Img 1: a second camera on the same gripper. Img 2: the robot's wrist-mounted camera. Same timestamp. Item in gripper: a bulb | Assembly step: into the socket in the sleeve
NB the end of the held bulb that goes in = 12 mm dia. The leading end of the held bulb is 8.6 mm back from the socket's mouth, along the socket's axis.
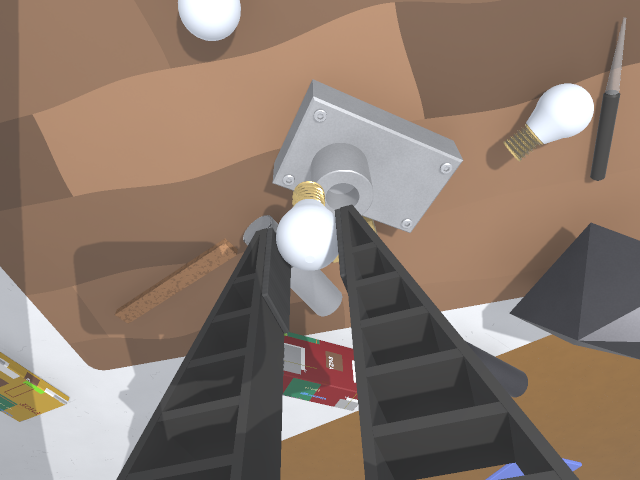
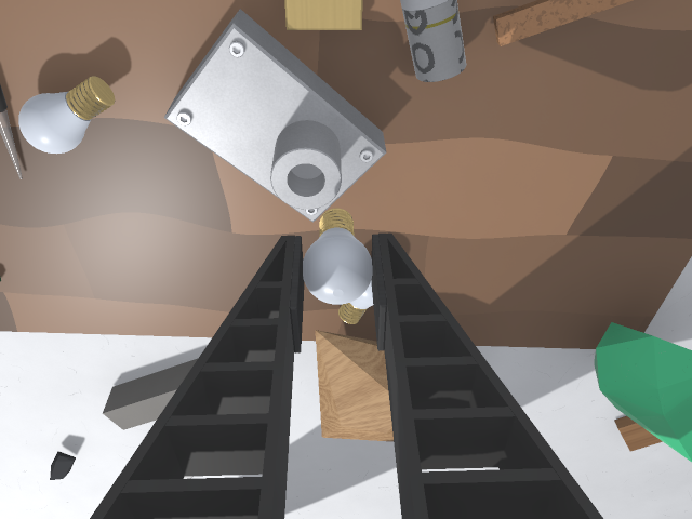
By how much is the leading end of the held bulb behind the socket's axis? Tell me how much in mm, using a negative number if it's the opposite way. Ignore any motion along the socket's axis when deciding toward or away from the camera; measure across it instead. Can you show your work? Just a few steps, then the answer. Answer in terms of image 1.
Image 1: leading end at [308, 193], socket at [342, 197]
Image 2: leading end at [336, 221], socket at [306, 180]
Let g be the gap along the axis, d the offset away from image 1's camera, and s the offset to the right in image 1
s ≈ -12.8 mm
In image 1 it looks -2.7 mm out along the axis: 0.57 g + 0.82 d + 0.05 s = -2.7
In image 2 it looks 13.3 mm out along the axis: 0.52 g - 0.85 d - 0.13 s = 13.3
Solving: g = 8.6 mm, d = -8.5 mm
Final answer: -8.5
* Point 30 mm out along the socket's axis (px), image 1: [347, 246]
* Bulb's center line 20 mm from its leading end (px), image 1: [309, 226]
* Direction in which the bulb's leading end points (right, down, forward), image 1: [-0.03, -0.63, 0.77]
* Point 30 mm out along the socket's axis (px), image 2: [303, 231]
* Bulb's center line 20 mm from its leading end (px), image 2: [337, 257]
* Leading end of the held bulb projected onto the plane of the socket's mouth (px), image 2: [336, 207]
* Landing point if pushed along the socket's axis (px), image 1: [308, 181]
